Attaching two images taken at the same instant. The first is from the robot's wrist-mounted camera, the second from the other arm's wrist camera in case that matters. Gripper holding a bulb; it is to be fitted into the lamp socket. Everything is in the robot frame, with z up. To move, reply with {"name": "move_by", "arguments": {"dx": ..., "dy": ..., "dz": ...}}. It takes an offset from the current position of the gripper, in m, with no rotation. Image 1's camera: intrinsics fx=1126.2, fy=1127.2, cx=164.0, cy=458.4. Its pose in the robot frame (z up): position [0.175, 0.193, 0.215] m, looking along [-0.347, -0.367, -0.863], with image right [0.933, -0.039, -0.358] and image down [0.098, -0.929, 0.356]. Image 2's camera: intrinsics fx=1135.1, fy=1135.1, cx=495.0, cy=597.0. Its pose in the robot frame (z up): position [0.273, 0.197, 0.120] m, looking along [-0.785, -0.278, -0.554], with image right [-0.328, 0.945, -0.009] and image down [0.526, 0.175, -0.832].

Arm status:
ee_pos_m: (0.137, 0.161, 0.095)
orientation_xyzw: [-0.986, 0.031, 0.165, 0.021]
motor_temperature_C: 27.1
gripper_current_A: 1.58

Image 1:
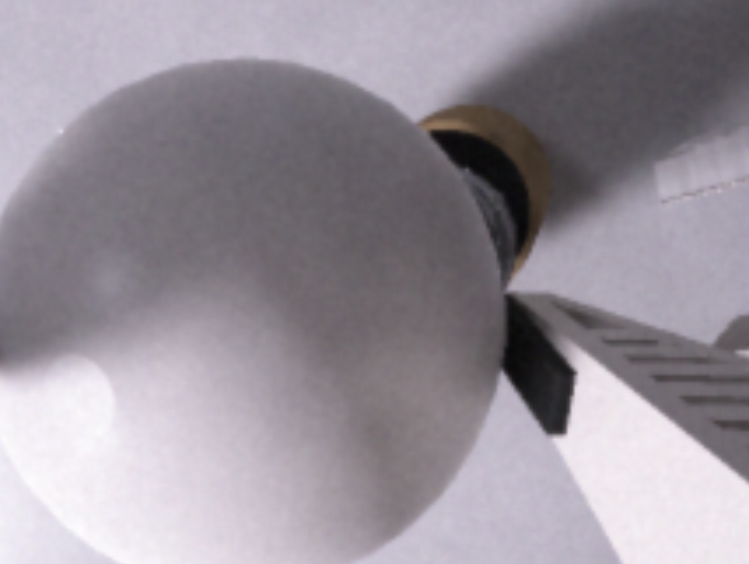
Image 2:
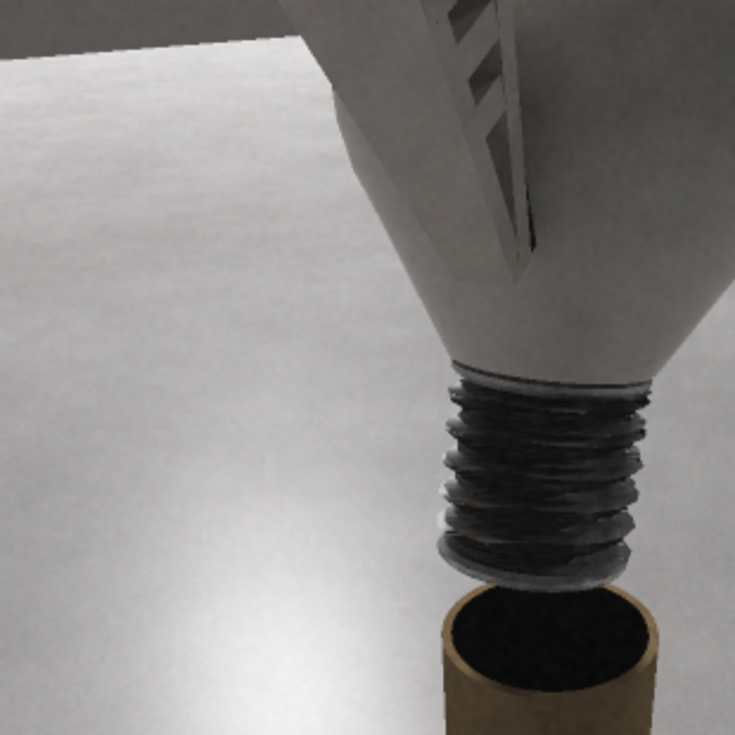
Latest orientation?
[-0.986, 0.031, 0.165, 0.021]
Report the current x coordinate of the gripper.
0.137 m
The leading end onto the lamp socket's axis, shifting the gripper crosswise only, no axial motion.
{"name": "move_by", "arguments": {"dx": -0.001, "dy": 0.002, "dz": 0.000}}
